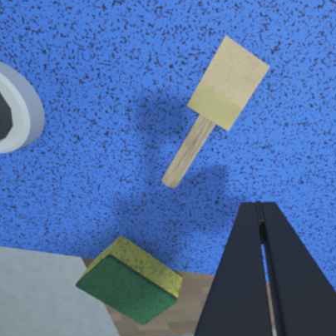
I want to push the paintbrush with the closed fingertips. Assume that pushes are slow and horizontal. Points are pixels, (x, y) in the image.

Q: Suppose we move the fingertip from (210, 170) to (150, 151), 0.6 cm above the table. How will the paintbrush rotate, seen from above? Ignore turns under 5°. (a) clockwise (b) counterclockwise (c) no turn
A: a

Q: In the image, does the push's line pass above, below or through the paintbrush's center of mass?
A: Below it

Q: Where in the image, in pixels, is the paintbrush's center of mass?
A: (211, 112)

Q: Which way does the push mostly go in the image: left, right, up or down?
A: left
